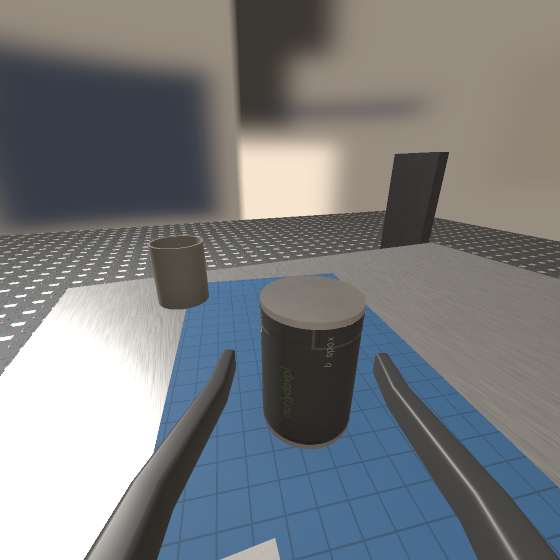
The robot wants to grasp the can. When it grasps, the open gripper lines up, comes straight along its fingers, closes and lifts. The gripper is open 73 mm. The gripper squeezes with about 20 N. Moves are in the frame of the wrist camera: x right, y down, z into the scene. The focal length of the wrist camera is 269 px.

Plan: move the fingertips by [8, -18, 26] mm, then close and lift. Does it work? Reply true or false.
false

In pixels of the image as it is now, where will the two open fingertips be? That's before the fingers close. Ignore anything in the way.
[255, 319] and [373, 321]

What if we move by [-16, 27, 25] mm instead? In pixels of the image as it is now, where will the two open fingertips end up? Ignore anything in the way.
[216, 391] and [333, 394]

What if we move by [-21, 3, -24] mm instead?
[180, 383] and [346, 388]

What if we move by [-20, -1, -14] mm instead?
[188, 366] and [341, 370]

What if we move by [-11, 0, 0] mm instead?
[215, 359] and [353, 363]

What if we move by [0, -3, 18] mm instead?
[240, 346] and [363, 349]

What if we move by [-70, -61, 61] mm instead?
[157, 255] and [253, 256]

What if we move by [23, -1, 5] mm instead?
[278, 355] and [411, 358]

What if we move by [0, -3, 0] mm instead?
[235, 353] and [374, 356]
